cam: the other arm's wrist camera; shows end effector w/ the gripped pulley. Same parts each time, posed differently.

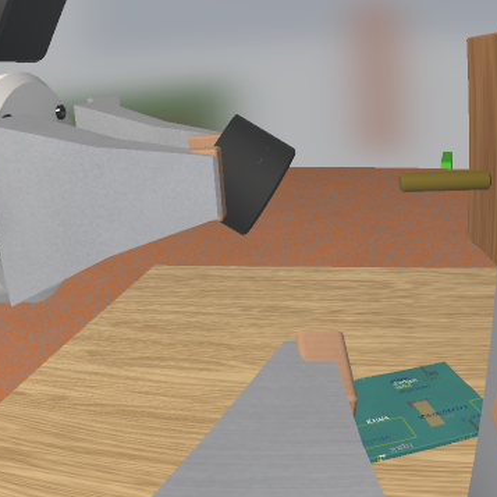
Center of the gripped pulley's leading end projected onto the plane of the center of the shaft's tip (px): [399, 187]
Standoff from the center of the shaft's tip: 35.9 mm

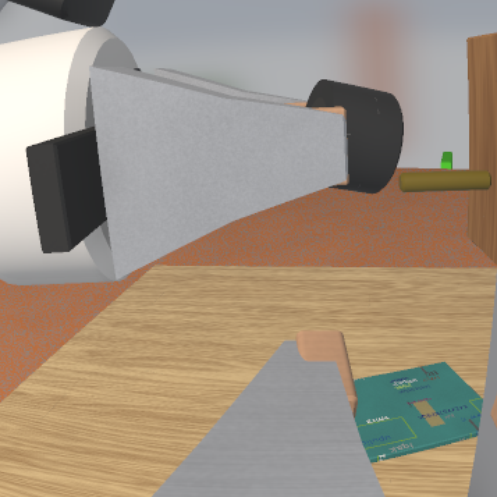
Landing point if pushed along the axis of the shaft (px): [399, 142]
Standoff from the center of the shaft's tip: 5.0 mm

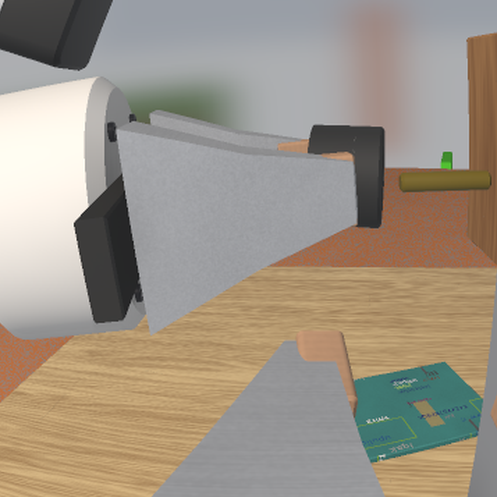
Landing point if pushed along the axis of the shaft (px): [400, 177]
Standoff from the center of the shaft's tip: 4.8 mm

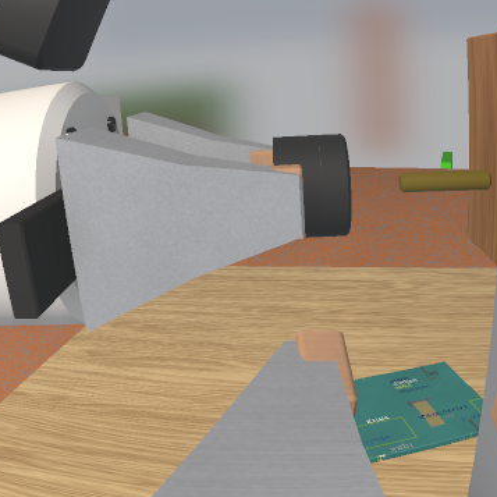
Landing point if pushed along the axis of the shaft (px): [400, 182]
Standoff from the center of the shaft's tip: 15.0 mm

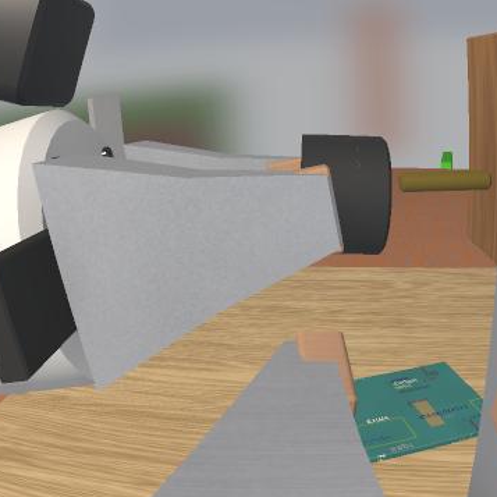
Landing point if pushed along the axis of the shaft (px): [416, 194]
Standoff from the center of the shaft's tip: 8.5 mm

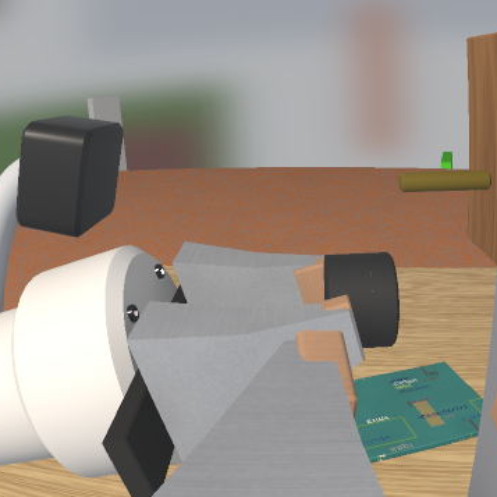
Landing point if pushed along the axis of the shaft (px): [398, 298]
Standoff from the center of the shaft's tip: 2.2 mm

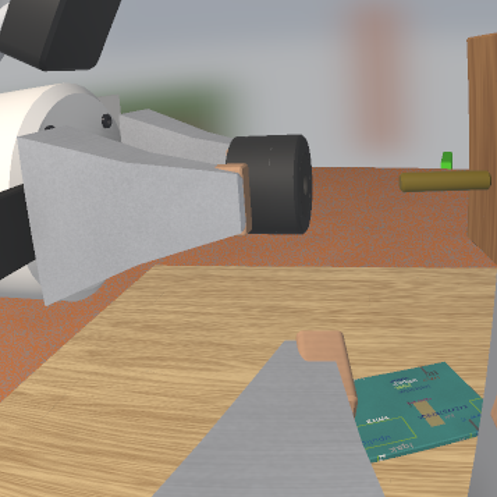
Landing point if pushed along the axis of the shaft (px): [398, 180]
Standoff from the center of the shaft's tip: 26.1 mm

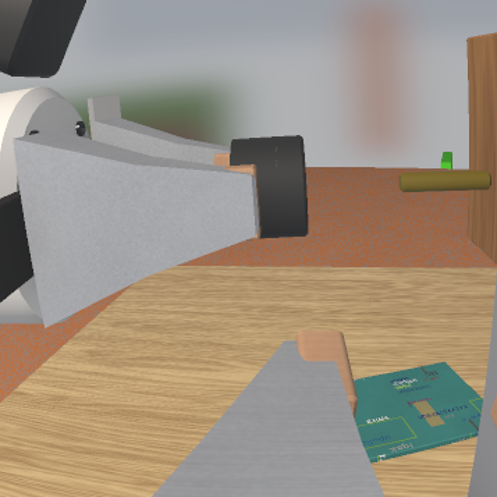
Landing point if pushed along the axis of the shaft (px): [399, 181]
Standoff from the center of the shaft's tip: 26.1 mm
